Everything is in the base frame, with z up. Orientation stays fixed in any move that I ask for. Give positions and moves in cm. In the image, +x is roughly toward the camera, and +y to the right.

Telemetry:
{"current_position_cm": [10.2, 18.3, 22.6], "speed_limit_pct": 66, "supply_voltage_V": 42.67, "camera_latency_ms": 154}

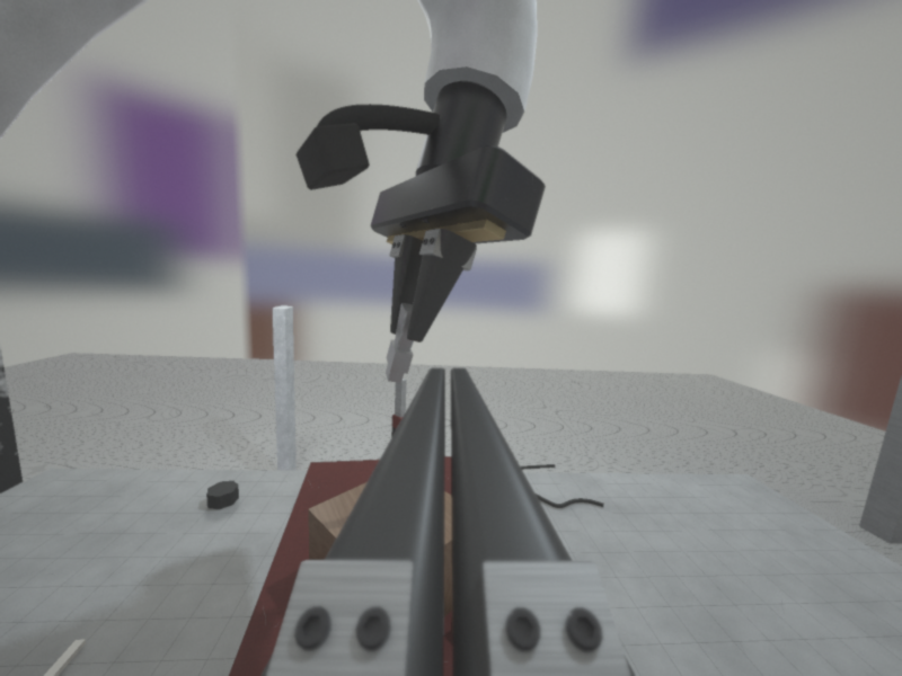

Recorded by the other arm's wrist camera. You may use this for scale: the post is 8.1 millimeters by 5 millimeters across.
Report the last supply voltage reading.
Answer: 42.67 V

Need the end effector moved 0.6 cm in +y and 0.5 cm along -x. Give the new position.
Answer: [9.7, 18.9, 22.6]
